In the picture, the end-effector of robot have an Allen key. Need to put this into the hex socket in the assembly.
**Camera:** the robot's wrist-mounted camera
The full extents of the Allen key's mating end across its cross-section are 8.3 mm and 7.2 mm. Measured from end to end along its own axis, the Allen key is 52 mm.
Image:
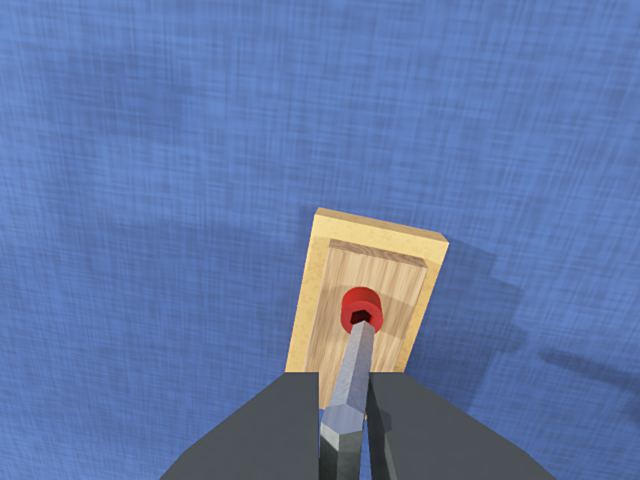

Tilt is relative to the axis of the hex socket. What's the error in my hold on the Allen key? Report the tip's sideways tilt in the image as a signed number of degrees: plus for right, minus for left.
5.7°
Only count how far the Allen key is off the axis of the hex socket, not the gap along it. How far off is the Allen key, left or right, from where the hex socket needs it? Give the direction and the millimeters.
0.6 mm right
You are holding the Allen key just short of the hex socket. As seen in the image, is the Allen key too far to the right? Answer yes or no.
Yes
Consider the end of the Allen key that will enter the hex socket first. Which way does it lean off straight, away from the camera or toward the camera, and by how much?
Away from the camera, 12.0°
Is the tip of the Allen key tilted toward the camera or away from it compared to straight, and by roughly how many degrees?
Away from the camera, 12.0°
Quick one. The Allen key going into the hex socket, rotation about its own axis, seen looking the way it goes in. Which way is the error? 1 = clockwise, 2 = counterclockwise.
2
